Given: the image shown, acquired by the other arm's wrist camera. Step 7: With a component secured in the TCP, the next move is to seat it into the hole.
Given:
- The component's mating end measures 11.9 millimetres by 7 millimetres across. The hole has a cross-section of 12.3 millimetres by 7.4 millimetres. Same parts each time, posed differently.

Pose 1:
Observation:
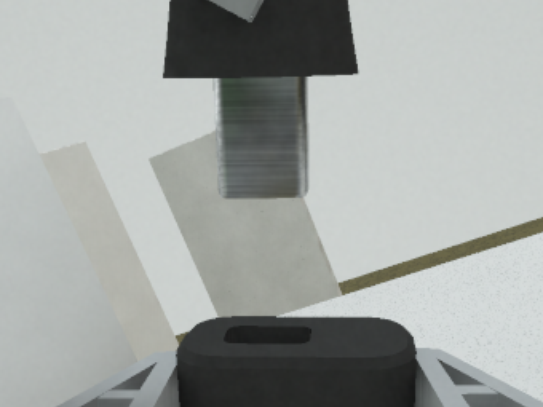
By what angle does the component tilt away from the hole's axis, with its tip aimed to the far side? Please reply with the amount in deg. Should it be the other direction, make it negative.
0

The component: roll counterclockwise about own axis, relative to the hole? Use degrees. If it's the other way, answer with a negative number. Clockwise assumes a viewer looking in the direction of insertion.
0

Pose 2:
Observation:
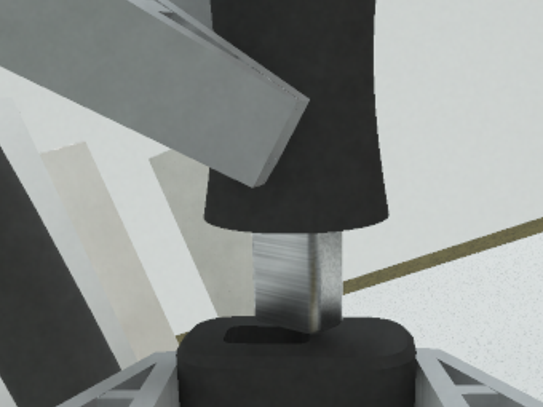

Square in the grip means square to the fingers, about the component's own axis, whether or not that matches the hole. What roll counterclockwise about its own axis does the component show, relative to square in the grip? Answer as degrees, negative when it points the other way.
-18

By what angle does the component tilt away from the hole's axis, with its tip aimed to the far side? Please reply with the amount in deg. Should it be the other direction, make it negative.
0

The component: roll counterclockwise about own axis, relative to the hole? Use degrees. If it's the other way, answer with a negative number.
-35

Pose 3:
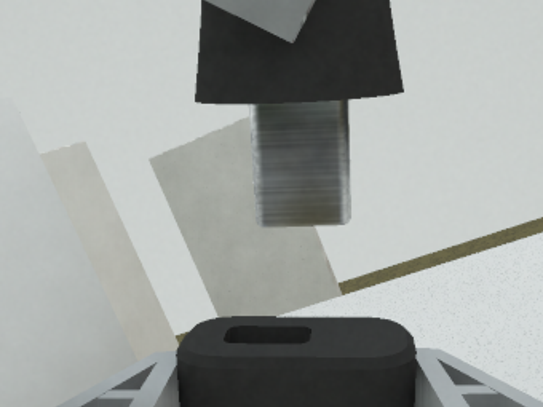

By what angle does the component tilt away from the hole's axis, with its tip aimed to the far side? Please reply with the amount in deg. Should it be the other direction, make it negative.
+1

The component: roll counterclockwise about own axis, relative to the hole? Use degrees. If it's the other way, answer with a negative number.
0

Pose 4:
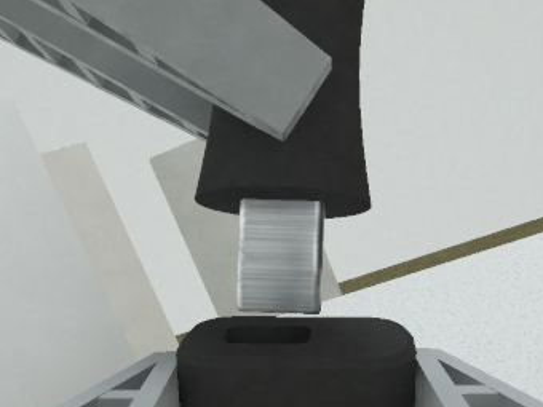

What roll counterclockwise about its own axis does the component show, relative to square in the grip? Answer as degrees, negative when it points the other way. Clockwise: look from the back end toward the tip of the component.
0

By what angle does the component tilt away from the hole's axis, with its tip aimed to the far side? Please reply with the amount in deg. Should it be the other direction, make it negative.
-21

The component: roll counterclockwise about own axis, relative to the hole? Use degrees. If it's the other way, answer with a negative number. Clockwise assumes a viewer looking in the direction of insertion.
+2
